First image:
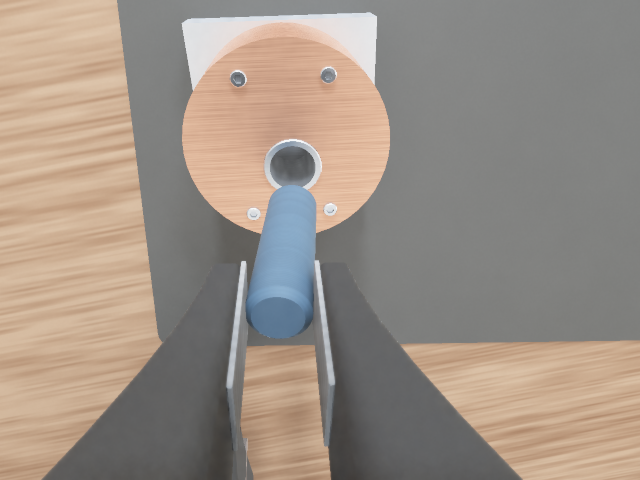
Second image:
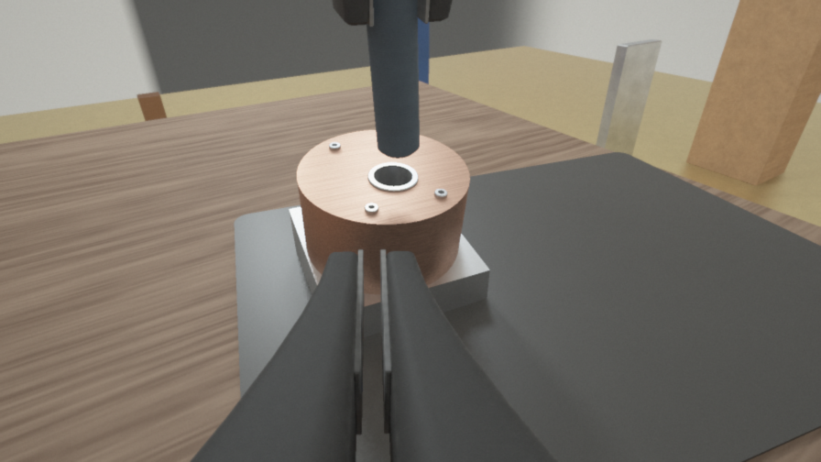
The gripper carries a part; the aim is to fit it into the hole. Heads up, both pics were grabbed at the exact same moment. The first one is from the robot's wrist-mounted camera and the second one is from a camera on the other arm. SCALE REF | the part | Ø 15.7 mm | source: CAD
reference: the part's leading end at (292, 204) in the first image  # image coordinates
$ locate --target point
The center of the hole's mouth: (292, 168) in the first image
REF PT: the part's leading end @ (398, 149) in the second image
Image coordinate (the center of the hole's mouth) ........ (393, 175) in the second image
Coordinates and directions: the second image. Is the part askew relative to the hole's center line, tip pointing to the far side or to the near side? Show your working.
If it were straight, the part would be seen about 60° from end-on
It's seen about 59° from end-on
Its back end leans 60 - 59 = 1° to the near side, so its tip points to the far side
Final answer: far side
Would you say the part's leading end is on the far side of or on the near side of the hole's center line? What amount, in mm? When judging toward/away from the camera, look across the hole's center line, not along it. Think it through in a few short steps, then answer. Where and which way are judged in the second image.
The second image: tip at (398, 149), hole at (393, 175)
The first image: tip at (292, 204), hole at (292, 168)
Let g be the gap along the axis, d the offset away from the second image's camera, and s the offset to the right in the second image
s ≈ 1.8 mm
In the second image it looks 9.6 mm out along the axis: 0.84 g + 0.54 d = 9.6
In the first image it looks 11.8 mm out along the axis: 0.39 g - 0.85 d + 0.37 s = 11.8
Solving: g = 15.3 mm, d = -6.1 mm
Final answer: near side, 6.1 mm
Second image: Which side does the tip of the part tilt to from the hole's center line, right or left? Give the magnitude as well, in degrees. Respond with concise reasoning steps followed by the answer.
Tip at (398, 149)
30 mm back along its center line: (394, 69)
If it were straight, that would be at (401, 68)
The difference has a component of 7.5 px left
At about 3.07 px/mm, that's 7.5 / 3.07 = 2.4 mm
Its back end leans asin(2.4 / 30) = 5° that way, so its tip points right
Final answer: right, 5 degrees
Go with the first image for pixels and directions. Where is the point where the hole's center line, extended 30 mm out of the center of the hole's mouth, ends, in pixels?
(295, 208)
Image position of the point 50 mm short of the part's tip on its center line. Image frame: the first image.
(280, 302)
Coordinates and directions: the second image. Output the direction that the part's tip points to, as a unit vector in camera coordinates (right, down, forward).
[0.03, 0.75, 0.66]
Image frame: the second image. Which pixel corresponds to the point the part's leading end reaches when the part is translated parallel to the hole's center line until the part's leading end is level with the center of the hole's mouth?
(397, 184)
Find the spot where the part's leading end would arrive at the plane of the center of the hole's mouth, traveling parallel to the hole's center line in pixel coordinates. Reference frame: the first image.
(291, 184)
